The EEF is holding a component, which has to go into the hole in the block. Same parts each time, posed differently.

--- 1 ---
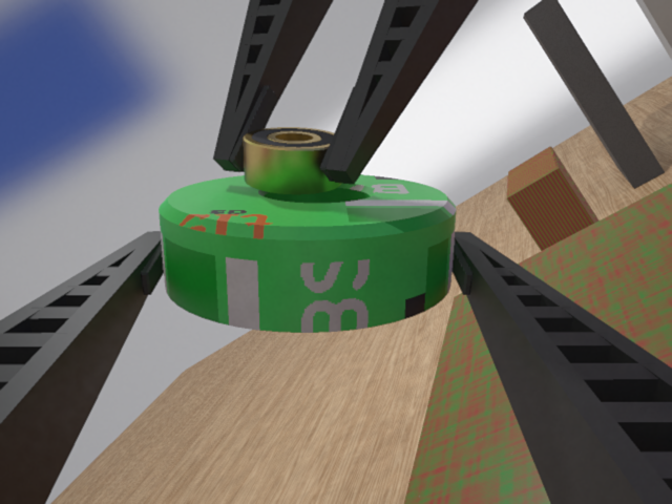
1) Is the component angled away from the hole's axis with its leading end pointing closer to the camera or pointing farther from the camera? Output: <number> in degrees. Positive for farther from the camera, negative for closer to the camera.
+7
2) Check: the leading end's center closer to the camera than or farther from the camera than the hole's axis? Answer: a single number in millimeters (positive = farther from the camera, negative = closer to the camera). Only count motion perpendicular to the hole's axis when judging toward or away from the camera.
+5
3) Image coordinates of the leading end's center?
(293, 179)

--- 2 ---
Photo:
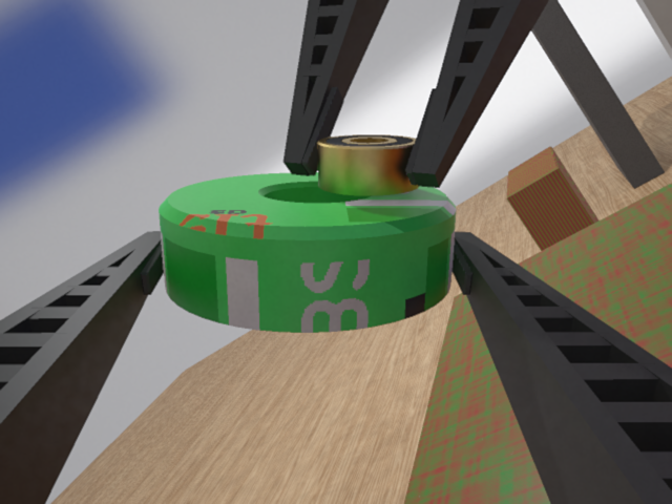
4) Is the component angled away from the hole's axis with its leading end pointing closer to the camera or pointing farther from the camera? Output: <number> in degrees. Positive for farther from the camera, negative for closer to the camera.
+2
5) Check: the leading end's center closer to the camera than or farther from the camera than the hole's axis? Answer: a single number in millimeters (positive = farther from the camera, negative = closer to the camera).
+2
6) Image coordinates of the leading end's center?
(368, 184)

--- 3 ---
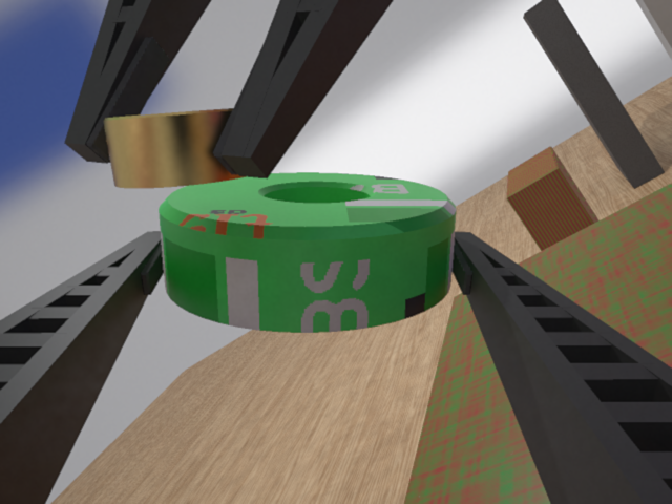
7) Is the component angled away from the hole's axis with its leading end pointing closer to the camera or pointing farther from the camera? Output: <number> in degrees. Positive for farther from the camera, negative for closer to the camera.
-3
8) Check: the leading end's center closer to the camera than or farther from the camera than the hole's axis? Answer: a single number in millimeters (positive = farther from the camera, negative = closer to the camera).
-29
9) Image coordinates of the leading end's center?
(191, 176)

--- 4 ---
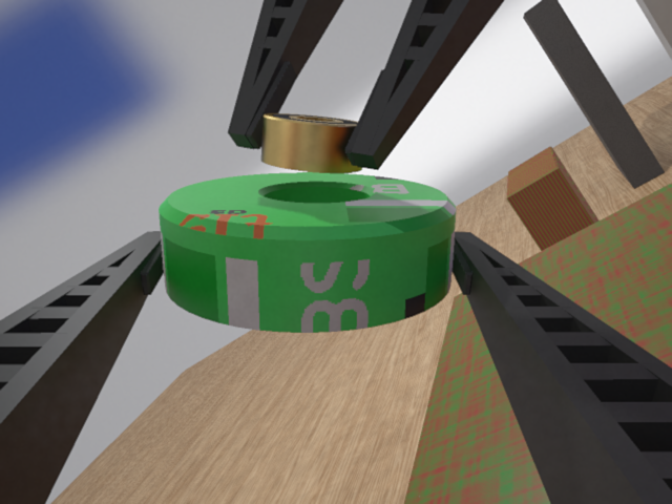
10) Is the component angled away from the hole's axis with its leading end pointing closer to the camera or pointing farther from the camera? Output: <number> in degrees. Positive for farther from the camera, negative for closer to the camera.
+1
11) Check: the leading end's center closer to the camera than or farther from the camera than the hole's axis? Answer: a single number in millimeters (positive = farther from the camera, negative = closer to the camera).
+2
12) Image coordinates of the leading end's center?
(312, 164)

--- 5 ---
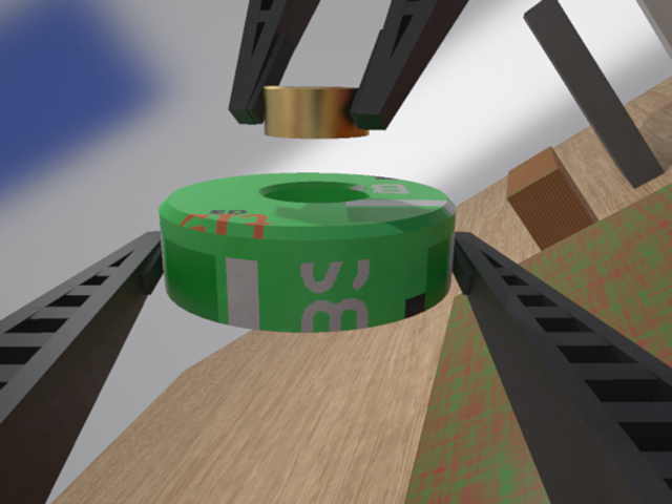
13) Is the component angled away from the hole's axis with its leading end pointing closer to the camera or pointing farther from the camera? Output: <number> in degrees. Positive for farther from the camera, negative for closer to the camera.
0
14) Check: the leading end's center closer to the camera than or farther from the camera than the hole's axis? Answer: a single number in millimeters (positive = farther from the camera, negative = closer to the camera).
0
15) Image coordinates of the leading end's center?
(317, 134)

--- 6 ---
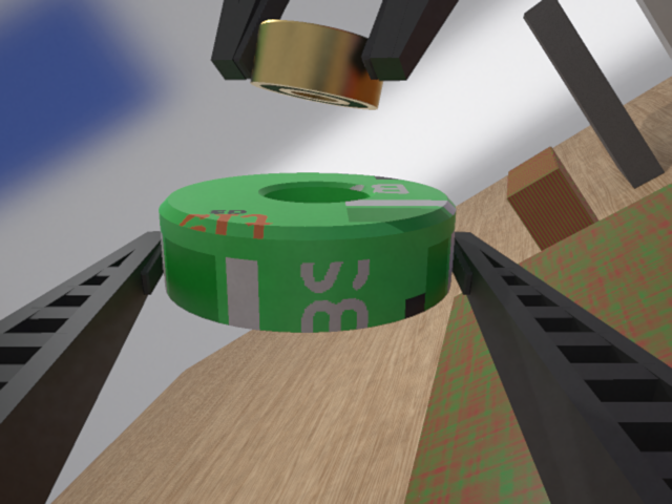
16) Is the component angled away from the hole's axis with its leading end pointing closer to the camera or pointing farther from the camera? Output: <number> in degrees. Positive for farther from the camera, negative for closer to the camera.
-6
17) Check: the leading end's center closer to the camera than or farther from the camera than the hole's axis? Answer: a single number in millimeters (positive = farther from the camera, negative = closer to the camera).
-18
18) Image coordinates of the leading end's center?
(314, 96)
